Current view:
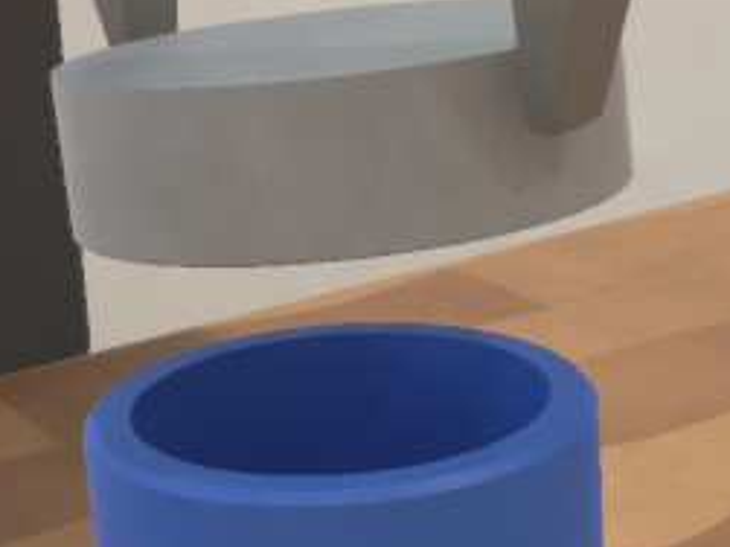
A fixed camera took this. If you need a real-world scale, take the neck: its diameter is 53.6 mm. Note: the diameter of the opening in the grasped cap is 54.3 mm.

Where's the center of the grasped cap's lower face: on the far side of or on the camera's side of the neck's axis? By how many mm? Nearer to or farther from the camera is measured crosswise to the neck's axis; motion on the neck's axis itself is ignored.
Far side, 3.3 mm
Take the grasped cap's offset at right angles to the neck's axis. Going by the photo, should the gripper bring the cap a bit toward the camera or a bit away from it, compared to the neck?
A bit toward the camera, 3.3 mm.
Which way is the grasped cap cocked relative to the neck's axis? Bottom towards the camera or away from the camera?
Towards
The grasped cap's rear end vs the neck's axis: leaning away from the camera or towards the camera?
Away
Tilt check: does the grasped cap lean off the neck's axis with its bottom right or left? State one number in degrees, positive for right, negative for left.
3
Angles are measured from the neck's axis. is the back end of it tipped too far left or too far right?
left
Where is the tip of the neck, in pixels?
(340, 397)
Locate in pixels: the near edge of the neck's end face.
(344, 489)
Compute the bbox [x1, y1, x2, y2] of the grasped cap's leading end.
[74, 145, 632, 268]
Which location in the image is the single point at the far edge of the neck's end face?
(336, 324)
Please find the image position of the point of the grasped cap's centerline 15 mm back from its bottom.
(336, 55)
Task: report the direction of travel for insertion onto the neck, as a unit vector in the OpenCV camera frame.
[0.06, 0.96, 0.28]
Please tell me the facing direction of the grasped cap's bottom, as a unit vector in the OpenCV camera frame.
[0.11, 0.97, 0.22]
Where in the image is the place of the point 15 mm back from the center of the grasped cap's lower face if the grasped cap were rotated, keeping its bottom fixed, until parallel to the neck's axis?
(343, 56)
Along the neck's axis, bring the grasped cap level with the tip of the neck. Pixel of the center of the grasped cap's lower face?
(365, 385)
